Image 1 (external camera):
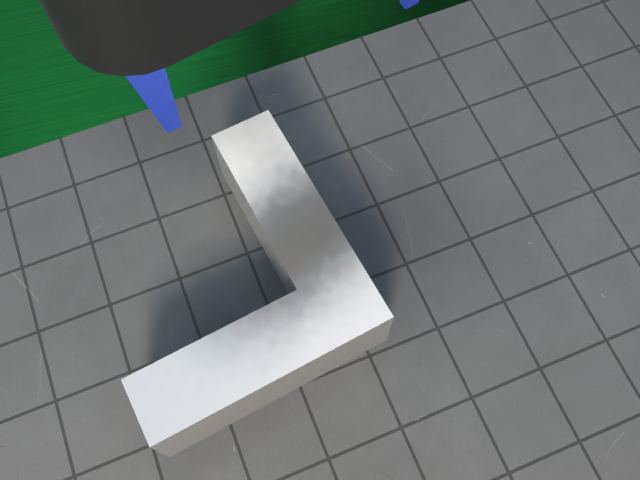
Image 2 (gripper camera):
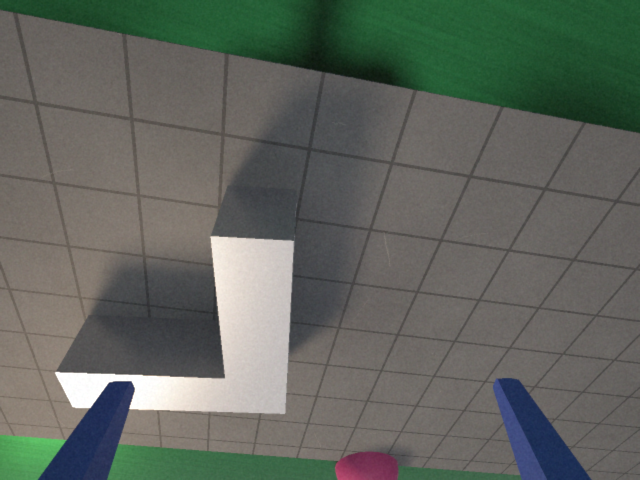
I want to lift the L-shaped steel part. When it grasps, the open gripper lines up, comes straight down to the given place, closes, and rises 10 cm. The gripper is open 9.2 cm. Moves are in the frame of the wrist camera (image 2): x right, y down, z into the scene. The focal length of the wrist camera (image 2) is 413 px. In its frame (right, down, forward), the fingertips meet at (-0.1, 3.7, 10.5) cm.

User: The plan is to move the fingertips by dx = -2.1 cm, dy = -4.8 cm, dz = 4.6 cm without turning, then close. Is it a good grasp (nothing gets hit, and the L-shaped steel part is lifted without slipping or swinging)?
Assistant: No

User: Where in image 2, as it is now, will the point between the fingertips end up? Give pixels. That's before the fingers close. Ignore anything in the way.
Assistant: (258, 208)

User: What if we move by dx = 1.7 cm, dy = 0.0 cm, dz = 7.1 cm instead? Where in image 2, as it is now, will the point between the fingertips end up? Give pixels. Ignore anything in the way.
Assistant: (357, 325)

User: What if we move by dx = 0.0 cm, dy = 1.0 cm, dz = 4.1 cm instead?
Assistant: (316, 371)

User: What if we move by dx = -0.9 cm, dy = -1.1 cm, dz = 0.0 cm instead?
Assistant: (279, 338)

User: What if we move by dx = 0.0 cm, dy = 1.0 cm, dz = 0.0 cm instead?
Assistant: (315, 421)

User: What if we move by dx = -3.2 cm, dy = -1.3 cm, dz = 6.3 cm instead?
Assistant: (239, 297)

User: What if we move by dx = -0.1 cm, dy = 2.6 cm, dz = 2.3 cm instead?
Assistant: (312, 439)
